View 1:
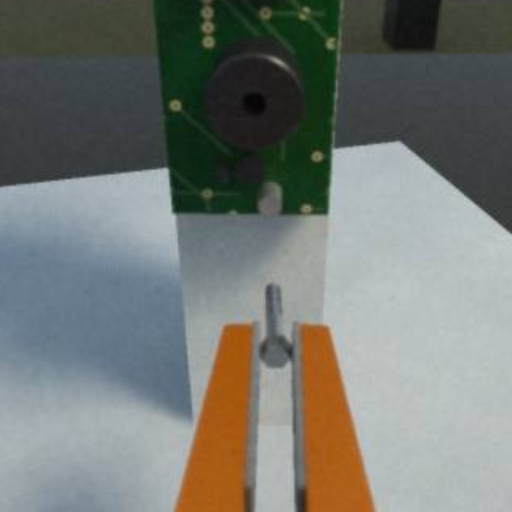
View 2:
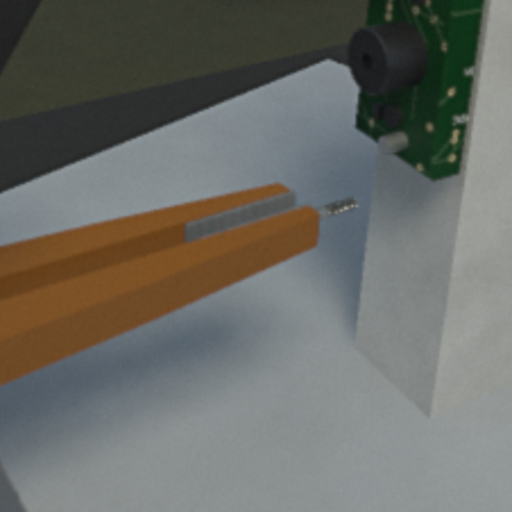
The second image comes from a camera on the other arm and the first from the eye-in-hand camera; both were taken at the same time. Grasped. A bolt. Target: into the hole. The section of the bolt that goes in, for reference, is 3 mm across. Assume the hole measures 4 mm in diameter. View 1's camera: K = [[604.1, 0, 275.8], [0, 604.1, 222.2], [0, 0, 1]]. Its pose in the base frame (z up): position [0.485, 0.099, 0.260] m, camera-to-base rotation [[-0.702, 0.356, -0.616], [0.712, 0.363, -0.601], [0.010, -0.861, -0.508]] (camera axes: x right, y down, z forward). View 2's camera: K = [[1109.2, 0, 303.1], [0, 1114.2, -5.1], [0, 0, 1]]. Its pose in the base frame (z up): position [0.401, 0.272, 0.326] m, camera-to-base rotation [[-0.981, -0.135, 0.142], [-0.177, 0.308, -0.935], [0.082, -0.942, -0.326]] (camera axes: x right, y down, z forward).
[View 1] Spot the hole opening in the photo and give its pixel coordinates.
[254, 104]

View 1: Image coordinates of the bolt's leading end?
[273, 289]

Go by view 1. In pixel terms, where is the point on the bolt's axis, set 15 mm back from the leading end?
[275, 343]

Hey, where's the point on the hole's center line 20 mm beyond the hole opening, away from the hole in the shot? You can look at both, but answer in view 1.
[248, 156]

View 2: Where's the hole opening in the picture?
[367, 61]

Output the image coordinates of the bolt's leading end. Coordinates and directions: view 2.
[354, 202]

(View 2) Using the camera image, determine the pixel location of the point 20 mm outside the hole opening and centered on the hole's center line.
[296, 75]

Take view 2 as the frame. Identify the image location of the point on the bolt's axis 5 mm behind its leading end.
[337, 207]

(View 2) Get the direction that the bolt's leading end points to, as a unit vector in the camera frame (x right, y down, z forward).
[0.80, -0.13, 0.58]

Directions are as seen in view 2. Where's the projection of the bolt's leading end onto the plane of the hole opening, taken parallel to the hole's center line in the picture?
[360, 200]

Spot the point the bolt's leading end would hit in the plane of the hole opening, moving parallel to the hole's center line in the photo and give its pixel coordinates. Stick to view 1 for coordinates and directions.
[273, 283]

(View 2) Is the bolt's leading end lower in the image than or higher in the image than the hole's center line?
lower

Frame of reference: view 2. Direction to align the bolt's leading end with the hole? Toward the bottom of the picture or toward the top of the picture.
up

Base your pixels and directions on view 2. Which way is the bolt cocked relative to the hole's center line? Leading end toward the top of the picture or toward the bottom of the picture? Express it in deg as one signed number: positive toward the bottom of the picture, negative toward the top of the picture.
-1

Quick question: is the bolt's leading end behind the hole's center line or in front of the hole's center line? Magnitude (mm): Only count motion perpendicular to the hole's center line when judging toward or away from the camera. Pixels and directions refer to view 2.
behind, 15.9 mm

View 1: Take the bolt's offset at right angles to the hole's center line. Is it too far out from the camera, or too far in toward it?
Too far out from the camera, 35.0 mm.
